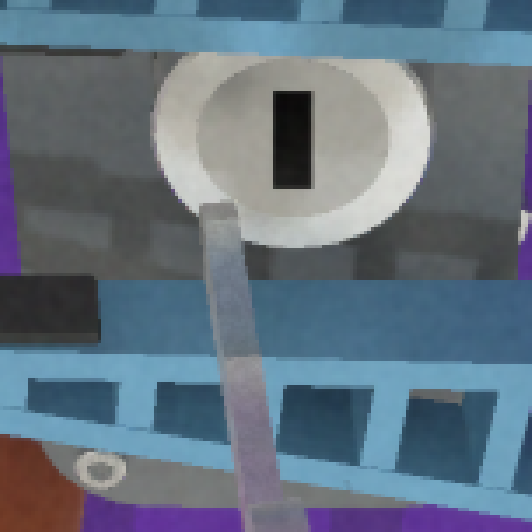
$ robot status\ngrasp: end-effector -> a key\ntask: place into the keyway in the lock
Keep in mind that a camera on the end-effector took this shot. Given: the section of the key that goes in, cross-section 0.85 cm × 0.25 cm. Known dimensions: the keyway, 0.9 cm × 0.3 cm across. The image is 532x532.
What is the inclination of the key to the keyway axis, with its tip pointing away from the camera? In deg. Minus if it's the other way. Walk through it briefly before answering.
Tip at (217, 214)
20 mm back along its center line: (252, 434)
If it were straight, that would be at (208, 397)
The difference has a component of 40.6 px away from the camera
At about 10.81 px/mm, that's 40.6 / 10.81 = 3.8 mm
Its rear end leans asin(3.8 / 20) = 11° that way, so its tip points toward the camera
Final answer: -11
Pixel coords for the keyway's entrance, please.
(293, 140)
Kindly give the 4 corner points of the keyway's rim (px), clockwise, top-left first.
(272, 89), (313, 90), (313, 188), (273, 188)
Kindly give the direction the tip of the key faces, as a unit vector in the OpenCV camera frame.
[-0.14, -0.85, 0.50]
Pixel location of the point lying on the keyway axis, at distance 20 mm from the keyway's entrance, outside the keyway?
(289, 314)
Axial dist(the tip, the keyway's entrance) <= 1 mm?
no
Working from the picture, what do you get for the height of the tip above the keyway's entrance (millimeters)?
8.4 mm
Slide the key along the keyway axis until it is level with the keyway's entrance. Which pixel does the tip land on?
(220, 143)
